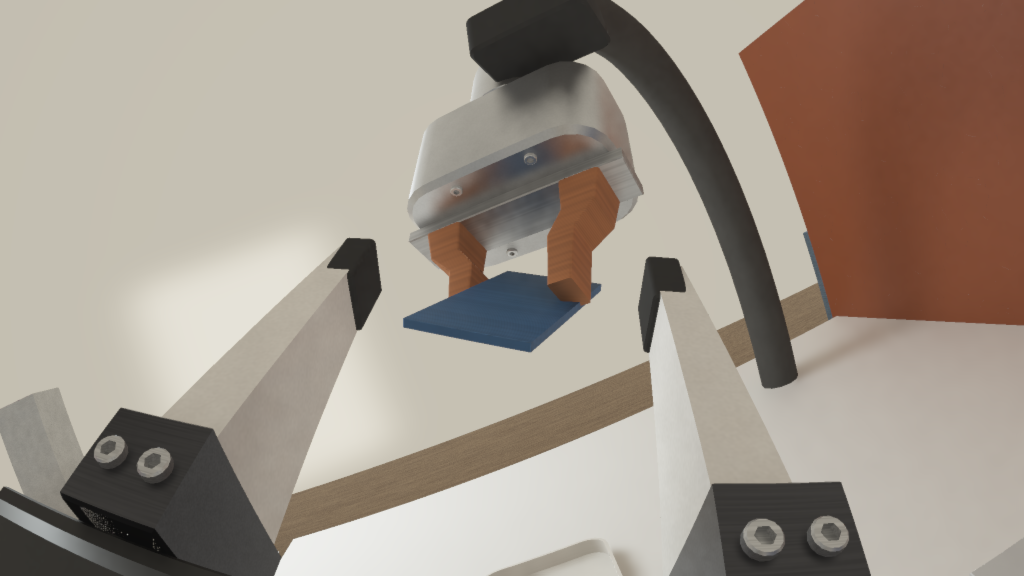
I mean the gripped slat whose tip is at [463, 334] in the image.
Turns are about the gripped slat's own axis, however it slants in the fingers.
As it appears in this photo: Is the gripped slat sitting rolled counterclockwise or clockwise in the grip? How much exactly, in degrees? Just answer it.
clockwise, 25°

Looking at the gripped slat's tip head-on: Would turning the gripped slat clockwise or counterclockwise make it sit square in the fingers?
counterclockwise
